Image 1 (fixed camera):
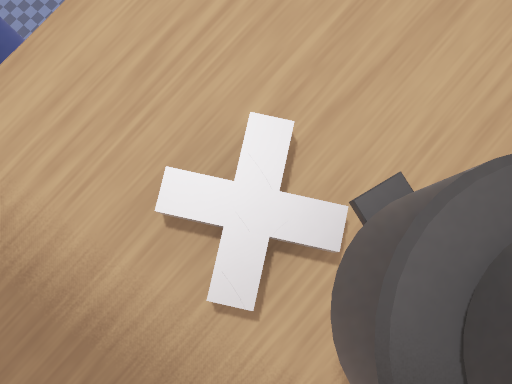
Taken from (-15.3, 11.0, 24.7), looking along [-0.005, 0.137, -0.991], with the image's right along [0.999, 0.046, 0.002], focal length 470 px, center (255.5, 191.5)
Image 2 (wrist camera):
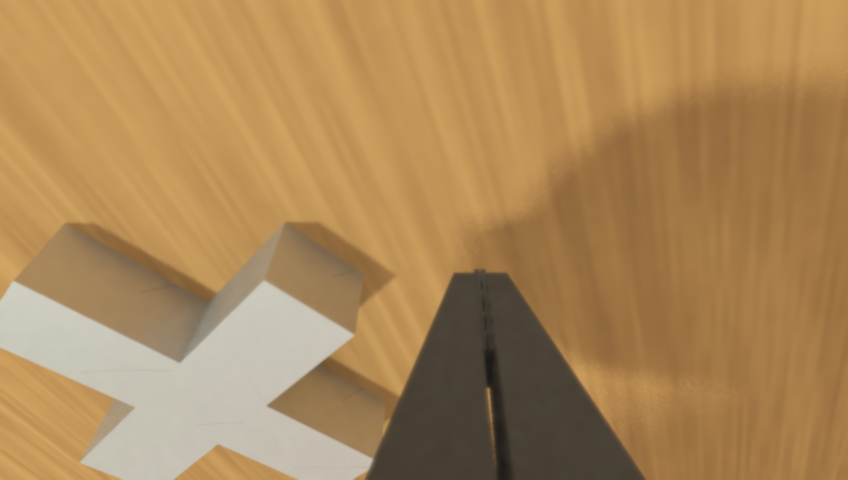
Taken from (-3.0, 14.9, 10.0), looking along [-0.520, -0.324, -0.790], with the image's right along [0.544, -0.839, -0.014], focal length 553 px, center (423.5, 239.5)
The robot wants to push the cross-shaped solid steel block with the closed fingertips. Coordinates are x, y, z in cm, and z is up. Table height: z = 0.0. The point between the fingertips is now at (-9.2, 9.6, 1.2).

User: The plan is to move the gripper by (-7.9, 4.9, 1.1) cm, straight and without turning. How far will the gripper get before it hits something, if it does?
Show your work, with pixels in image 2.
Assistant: Path of the gripper's tip: (478, 288) to (127, 433)
Height above the table: 1.2 cm to 2.3 cm
After 2.2 cm, a finger hits the cross-shaped solid steel block at (354, 334).
Answer: About 2.2 cm

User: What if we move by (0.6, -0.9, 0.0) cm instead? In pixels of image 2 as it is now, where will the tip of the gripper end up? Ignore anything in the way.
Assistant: (529, 288)

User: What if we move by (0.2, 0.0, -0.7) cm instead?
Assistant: (480, 263)

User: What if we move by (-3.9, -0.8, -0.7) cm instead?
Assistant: (413, 372)

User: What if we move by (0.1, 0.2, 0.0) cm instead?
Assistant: (472, 280)
